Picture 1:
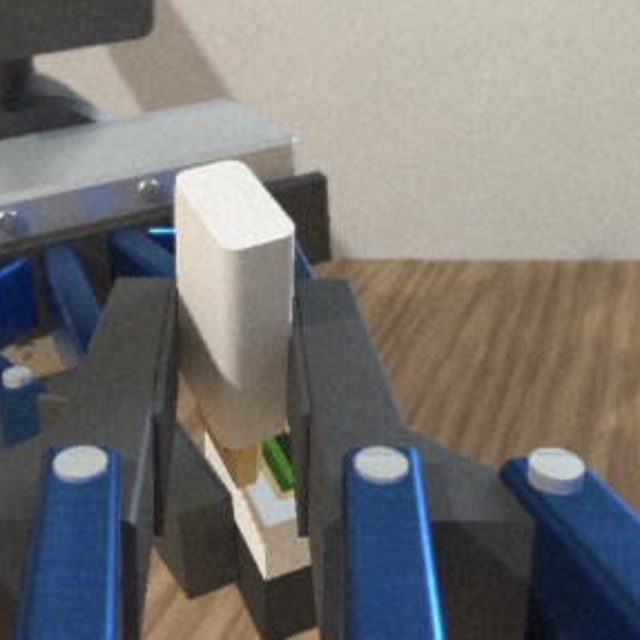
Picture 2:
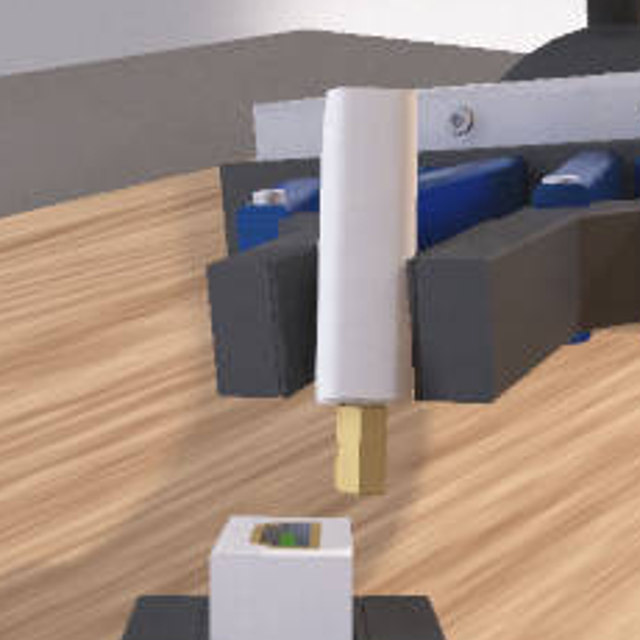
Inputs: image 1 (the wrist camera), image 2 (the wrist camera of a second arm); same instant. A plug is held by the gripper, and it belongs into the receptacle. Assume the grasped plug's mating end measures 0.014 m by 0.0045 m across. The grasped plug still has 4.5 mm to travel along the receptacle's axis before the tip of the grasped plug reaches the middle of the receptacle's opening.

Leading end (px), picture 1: [231, 445]
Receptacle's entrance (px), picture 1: [277, 449]
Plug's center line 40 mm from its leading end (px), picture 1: [232, 204]
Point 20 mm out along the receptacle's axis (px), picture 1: [280, 336]
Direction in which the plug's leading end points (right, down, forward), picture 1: [-0.01, 0.87, 0.49]
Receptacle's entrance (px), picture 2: [286, 534]
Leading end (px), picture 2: [358, 490]
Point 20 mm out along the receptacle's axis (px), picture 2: [288, 342]
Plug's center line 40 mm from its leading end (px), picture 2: [368, 110]
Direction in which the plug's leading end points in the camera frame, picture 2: [-0.03, 1.00, -0.02]
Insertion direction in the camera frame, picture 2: [-0.01, 1.00, 0.04]
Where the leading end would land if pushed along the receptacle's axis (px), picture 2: [358, 533]
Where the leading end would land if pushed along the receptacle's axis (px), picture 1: [231, 470]

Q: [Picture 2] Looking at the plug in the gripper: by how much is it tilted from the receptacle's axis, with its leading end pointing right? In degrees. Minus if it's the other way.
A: -1

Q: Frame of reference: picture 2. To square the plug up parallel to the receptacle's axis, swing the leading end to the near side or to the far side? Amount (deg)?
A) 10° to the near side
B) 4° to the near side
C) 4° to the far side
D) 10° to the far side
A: C

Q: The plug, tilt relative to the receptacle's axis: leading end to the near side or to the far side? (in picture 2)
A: Near side
